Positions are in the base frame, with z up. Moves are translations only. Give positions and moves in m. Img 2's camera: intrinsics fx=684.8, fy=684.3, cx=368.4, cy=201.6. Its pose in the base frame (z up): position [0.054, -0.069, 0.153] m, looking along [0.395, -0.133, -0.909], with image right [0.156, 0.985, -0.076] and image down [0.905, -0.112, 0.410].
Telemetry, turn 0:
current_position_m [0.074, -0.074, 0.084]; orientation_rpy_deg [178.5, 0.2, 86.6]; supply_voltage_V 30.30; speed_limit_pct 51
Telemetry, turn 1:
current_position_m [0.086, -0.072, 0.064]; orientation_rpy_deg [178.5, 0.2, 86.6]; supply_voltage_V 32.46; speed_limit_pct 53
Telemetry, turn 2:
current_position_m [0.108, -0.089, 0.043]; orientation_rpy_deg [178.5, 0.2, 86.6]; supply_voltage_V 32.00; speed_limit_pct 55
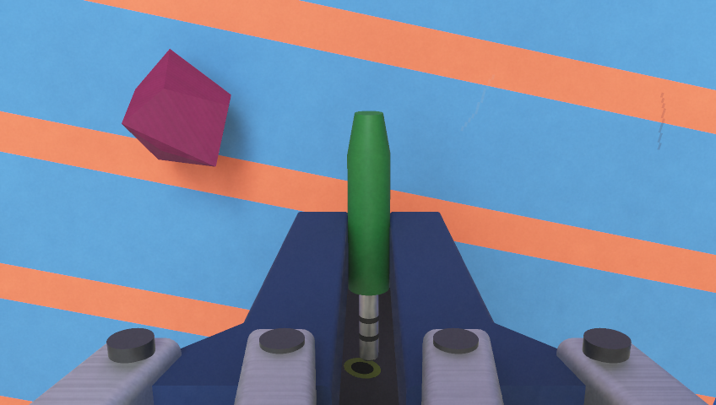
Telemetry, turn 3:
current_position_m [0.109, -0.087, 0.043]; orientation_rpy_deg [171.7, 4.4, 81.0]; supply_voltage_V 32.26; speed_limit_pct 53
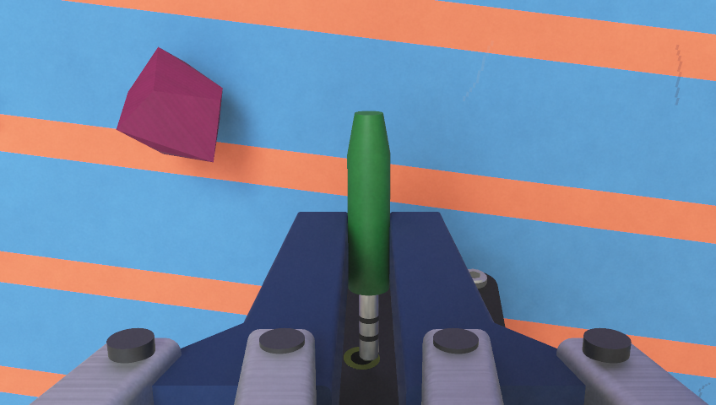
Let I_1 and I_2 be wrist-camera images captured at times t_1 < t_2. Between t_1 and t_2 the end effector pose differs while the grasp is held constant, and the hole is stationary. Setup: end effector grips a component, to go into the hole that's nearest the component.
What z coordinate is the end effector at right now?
0.043
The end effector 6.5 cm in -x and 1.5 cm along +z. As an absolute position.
[0.044, -0.087, 0.058]
